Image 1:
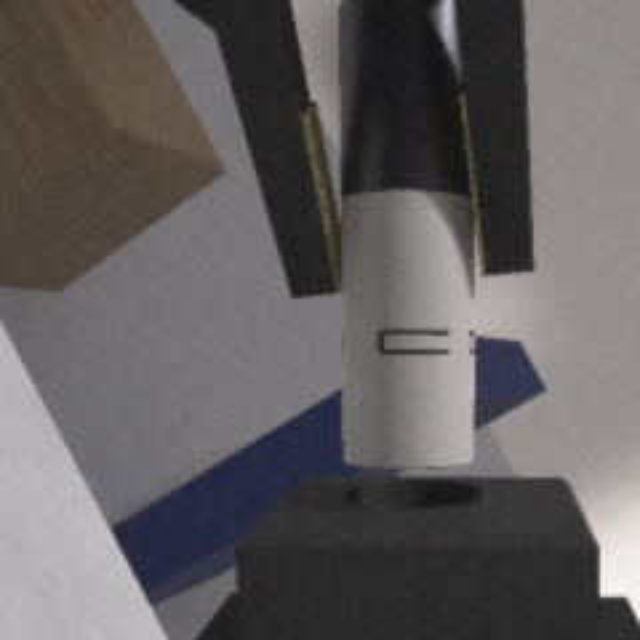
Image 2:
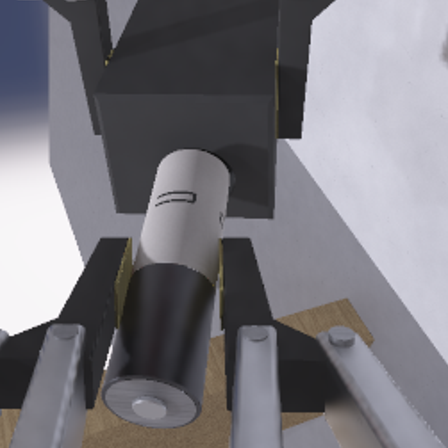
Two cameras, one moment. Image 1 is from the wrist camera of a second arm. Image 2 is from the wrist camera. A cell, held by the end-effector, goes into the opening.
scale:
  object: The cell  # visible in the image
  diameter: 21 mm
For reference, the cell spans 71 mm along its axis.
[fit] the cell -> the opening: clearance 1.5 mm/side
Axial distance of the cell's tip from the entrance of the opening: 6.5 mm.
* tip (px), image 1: (408, 461)
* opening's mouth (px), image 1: (415, 492)
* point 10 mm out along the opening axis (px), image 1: (414, 434)
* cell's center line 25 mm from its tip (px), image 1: (408, 305)
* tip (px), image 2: (193, 176)
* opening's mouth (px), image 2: (196, 179)
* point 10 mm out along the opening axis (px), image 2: (191, 201)
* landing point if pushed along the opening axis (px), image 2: (196, 162)
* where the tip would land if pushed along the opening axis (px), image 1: (409, 501)

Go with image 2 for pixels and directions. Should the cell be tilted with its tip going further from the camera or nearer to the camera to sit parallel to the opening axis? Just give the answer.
further

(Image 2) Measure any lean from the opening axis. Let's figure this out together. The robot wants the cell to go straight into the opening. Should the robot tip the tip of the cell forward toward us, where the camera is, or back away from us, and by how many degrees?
Back away from us, 3 degrees.

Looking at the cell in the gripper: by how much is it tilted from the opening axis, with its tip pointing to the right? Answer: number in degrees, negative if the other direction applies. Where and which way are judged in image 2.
0

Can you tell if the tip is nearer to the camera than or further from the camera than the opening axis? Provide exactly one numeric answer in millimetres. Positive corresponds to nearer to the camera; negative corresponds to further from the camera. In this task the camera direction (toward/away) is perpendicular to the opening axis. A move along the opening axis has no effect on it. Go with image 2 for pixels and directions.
+6.7

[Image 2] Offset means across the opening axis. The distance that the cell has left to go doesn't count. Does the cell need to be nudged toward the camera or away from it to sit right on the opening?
Away from it

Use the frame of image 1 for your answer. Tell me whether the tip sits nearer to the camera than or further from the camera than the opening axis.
nearer

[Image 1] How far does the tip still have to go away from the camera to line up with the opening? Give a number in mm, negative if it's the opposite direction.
+6.6
